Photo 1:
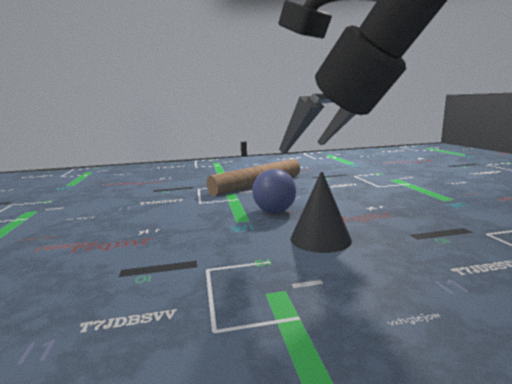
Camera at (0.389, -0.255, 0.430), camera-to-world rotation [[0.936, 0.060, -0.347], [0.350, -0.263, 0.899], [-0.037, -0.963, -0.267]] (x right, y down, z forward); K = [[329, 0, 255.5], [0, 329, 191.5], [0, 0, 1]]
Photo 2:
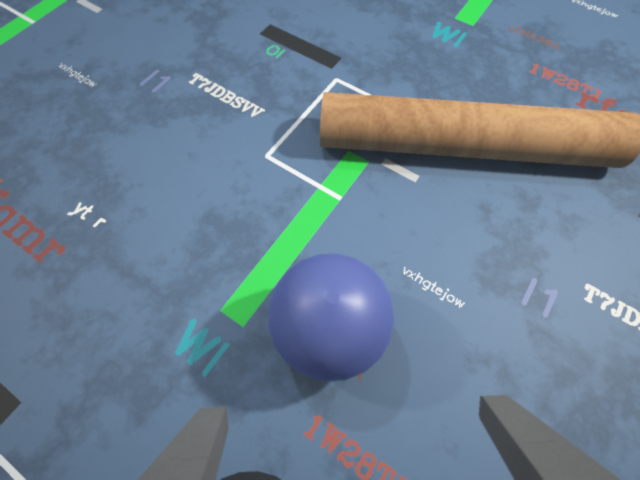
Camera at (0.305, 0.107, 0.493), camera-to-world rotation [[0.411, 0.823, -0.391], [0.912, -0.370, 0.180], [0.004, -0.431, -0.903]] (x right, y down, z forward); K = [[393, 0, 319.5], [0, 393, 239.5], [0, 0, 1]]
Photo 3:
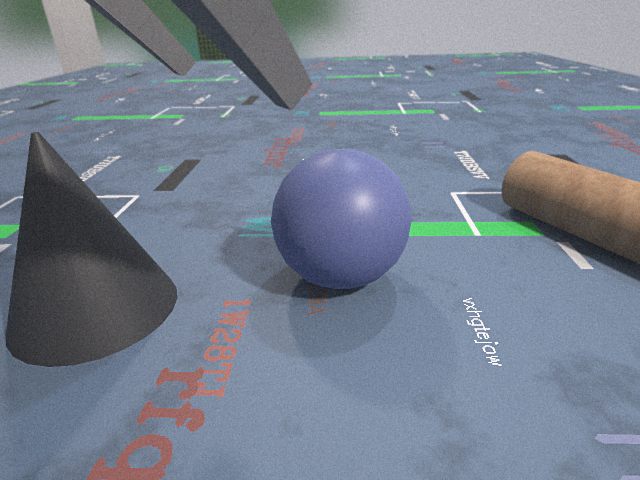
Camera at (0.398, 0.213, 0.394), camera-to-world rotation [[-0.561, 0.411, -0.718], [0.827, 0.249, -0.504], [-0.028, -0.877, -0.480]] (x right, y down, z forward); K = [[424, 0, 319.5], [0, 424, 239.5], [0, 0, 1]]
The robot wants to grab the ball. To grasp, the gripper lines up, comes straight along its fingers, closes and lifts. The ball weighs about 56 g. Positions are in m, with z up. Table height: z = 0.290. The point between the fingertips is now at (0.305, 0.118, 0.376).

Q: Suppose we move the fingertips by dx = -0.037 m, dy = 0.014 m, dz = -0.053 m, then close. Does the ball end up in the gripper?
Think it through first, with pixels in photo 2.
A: Open fingertips: (255, 321) and (413, 315)
Their height above the table: 0.034 m
Way in: clear.
The fingers overlap it by 0.022 m from their tips.
Width at the pads: 0.054 m
Once gripped, the pads press on it about 15° from head-on.
Weight: about 56 g
Center of mass: (330, 315)
The pads can hold that.
Answer: Yes

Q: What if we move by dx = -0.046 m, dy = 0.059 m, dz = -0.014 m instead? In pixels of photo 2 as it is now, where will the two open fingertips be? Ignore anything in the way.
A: (347, 225) and (528, 219)

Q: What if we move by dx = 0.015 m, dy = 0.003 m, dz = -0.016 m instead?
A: (265, 462) and (496, 452)

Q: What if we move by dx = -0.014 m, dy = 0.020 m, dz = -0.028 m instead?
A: (284, 353) and (474, 346)

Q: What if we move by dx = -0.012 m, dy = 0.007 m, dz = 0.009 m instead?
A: (230, 360) and (487, 350)

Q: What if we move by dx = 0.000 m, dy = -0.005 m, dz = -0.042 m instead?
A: (239, 425) and (426, 417)

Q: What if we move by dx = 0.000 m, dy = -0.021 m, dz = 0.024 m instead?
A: (109, 458) and (438, 443)

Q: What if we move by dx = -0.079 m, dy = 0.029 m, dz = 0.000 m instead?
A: (234, 163) and (422, 158)
